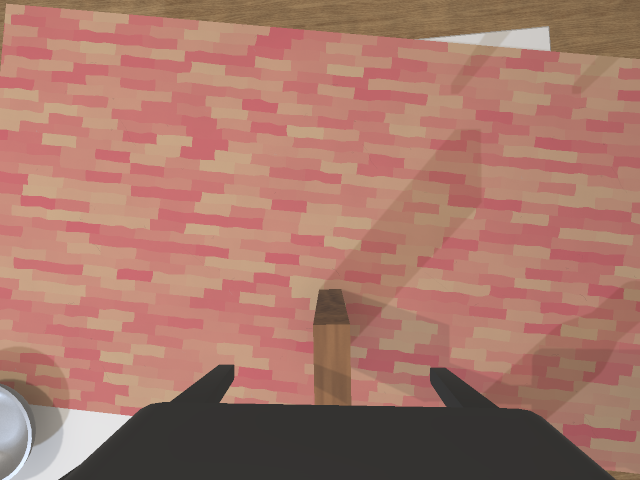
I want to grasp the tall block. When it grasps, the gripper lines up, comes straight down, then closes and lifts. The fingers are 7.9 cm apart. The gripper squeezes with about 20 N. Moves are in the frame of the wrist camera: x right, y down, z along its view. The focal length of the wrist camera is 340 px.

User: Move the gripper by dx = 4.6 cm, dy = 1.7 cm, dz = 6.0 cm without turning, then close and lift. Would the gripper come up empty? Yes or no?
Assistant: Yes

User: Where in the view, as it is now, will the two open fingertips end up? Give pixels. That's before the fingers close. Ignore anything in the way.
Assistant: (338, 360) and (476, 362)

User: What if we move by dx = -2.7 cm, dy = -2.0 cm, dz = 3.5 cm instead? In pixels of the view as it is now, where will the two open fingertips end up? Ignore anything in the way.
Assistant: (198, 306) and (354, 308)

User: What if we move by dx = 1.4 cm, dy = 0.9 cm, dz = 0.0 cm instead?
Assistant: (269, 394) and (465, 397)

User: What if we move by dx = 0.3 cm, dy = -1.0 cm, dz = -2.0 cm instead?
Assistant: (229, 364) and (459, 368)

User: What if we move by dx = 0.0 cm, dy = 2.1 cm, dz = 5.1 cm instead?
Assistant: (257, 373) and (400, 375)
